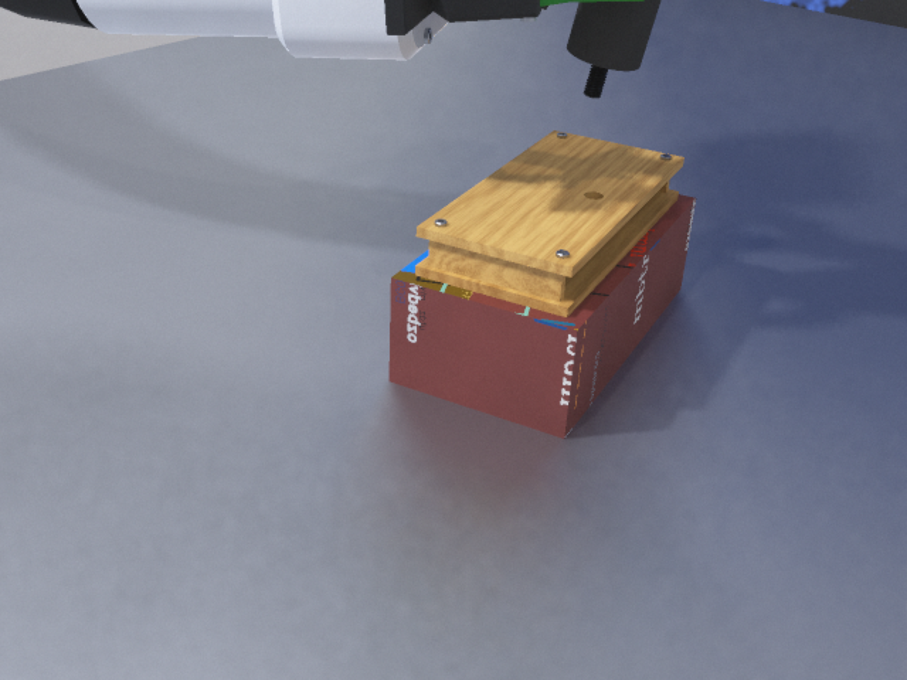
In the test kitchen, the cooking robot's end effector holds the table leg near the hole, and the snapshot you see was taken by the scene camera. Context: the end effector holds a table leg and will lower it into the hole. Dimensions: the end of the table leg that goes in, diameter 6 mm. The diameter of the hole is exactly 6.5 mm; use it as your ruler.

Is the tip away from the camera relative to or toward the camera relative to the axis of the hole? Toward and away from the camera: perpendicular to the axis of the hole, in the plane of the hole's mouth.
away
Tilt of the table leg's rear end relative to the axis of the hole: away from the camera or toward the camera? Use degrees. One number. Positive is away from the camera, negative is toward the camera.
-1
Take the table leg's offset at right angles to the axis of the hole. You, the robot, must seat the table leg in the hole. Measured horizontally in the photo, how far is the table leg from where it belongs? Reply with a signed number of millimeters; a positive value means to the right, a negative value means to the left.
-4 mm
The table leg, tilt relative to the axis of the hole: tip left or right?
left
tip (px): (591, 95)
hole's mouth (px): (593, 195)
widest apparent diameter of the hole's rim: 20 px
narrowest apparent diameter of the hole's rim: 7 px
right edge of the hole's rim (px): (603, 196)
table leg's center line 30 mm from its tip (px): (618, 5)
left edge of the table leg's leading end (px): (583, 93)
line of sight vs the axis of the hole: 68 deg
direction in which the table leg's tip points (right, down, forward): [-0.21, 0.82, 0.54]
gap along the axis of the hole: 30 mm
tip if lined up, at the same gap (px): (604, 107)
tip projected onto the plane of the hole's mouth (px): (582, 181)
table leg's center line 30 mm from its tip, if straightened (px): (602, 2)
